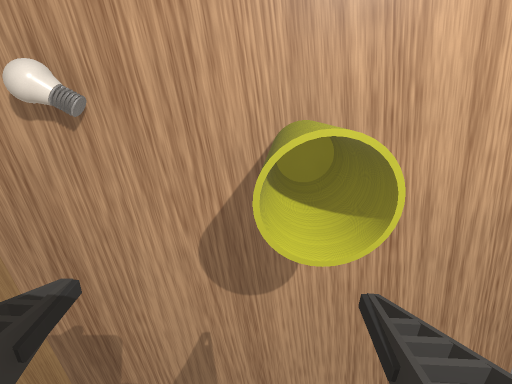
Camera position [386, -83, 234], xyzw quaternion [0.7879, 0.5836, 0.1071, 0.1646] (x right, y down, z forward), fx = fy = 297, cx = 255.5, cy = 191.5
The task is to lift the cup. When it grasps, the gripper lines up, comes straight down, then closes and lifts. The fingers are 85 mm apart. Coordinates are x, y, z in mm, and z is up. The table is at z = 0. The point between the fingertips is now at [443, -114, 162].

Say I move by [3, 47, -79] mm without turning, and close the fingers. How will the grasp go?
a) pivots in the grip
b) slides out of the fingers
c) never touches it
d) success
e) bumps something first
d

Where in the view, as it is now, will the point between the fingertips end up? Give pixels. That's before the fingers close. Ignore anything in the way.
[324, 173]

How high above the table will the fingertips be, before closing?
83 mm
